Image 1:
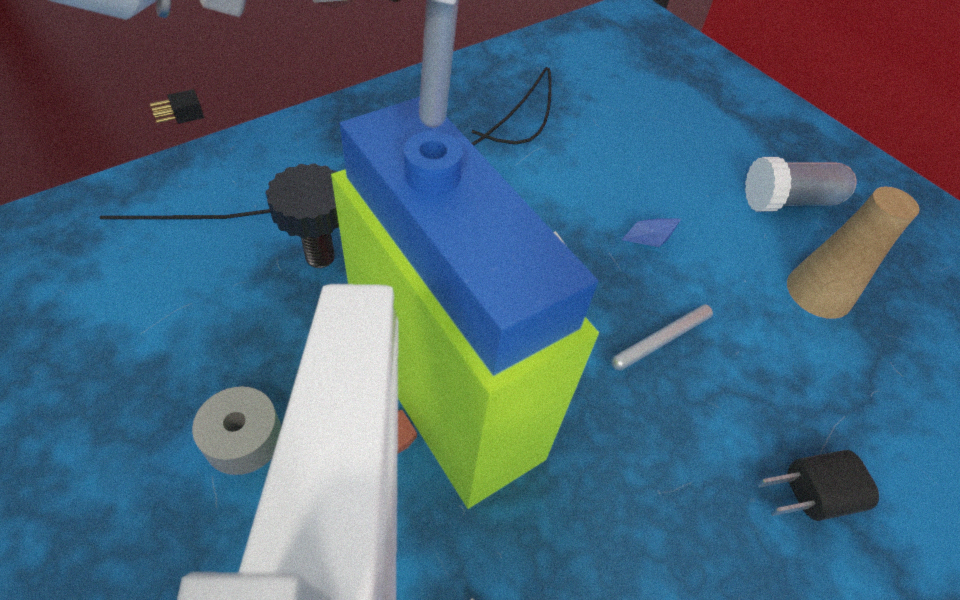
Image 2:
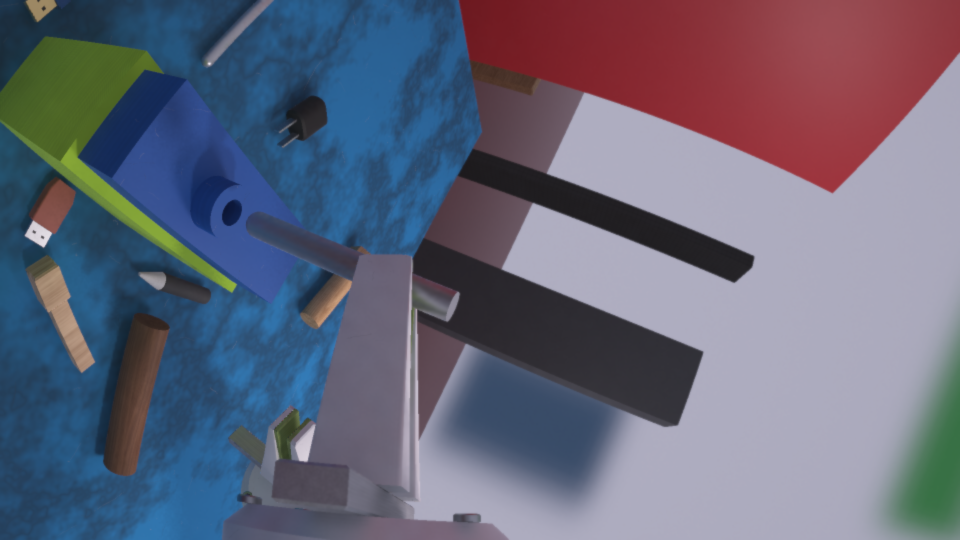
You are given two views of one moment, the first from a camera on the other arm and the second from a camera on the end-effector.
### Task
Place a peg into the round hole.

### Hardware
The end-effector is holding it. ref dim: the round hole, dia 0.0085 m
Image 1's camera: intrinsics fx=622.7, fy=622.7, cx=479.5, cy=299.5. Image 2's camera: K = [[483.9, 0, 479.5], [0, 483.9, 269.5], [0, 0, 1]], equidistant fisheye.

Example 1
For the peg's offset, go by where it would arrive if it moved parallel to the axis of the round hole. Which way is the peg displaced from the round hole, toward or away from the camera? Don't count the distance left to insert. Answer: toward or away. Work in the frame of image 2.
toward

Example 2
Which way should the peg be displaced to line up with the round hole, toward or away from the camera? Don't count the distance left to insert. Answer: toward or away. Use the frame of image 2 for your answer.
away

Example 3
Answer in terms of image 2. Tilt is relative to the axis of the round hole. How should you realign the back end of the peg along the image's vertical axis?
Tilt it down

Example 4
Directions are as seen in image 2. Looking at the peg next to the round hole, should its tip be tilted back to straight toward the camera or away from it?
Its tip should be tilted back away from the camera.
